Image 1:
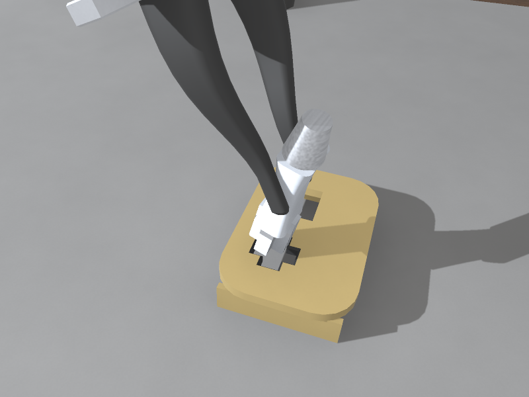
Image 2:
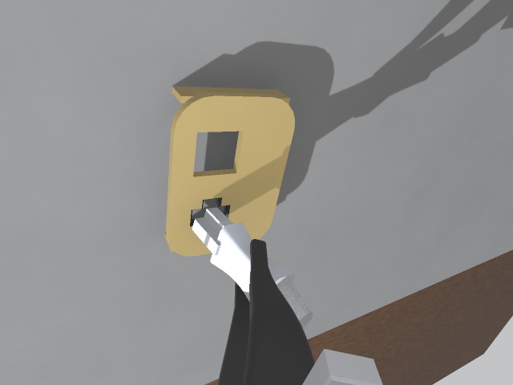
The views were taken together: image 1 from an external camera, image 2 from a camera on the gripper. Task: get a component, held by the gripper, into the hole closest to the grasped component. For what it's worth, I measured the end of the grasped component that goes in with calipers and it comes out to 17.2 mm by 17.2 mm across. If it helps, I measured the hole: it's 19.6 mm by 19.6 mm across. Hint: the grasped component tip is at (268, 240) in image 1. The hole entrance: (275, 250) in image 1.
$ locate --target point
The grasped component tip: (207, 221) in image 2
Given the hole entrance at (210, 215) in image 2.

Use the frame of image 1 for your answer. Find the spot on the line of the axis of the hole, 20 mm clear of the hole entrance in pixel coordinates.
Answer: (277, 219)

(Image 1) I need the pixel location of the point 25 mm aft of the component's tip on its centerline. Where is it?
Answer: (282, 204)

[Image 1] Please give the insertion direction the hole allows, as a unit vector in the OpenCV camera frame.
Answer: [-0.05, 0.74, 0.67]

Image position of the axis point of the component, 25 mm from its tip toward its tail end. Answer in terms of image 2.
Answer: (235, 252)

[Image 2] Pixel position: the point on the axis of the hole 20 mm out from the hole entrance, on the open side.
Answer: (224, 239)

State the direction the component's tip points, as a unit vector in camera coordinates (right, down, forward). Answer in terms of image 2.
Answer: [-0.61, -0.53, 0.59]

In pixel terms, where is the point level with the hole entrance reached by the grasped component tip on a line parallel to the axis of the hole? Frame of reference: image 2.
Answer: (203, 215)

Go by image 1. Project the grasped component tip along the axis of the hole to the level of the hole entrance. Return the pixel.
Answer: (267, 247)

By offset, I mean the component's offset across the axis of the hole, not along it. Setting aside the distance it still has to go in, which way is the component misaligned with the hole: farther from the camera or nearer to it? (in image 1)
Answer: Farther

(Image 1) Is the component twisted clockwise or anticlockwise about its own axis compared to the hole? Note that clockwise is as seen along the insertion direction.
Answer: clockwise

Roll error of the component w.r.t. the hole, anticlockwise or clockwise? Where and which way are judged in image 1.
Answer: clockwise

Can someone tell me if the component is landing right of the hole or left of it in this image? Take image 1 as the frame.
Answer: It's landing left of it.

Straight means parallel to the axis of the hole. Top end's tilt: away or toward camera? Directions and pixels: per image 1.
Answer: toward

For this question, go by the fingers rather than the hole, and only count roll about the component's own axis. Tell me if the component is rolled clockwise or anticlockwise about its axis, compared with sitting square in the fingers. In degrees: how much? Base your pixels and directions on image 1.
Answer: 0°
